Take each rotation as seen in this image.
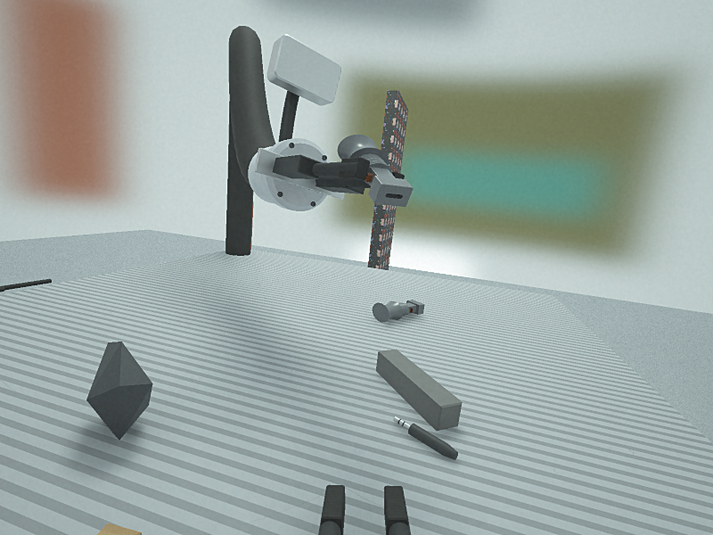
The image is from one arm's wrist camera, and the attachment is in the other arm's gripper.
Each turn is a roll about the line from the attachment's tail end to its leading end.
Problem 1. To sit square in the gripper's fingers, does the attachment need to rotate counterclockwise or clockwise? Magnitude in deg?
Clockwise, 13 degrees
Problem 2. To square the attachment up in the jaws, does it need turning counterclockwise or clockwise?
Clockwise
